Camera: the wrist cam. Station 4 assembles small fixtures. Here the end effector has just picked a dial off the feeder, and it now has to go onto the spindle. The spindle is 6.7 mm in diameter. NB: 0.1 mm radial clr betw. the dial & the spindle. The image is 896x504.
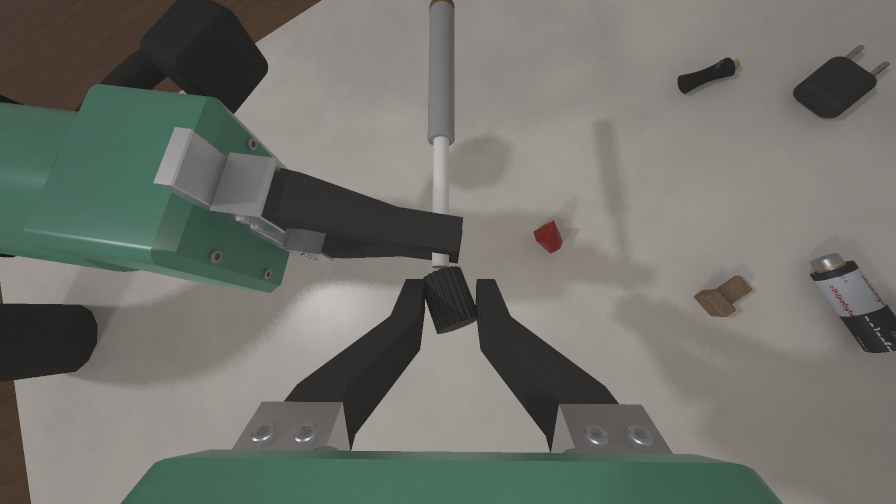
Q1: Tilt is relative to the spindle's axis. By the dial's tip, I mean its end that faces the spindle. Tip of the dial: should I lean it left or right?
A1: Right.
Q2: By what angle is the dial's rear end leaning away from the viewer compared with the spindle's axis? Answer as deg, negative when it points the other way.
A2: -7
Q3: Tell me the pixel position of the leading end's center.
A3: (440, 275)
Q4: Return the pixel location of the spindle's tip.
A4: (440, 267)
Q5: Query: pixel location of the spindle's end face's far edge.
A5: (440, 268)
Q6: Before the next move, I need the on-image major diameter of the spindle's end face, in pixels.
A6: 17 px
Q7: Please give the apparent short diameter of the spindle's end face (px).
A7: 3 px
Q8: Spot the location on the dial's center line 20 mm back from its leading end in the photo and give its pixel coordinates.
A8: (458, 324)
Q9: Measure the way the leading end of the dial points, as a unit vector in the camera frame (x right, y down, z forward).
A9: [-0.34, -0.88, 0.34]
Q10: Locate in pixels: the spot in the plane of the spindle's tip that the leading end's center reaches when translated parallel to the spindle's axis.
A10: (440, 267)
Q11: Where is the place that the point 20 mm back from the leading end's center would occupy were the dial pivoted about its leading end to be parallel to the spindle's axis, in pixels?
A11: (439, 327)
